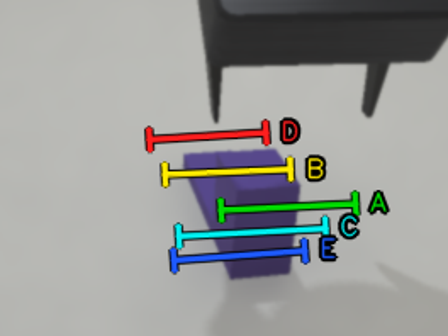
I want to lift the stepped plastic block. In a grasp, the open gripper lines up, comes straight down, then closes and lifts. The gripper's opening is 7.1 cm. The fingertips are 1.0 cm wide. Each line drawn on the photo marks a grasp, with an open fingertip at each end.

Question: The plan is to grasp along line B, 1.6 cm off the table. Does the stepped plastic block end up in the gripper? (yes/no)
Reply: no
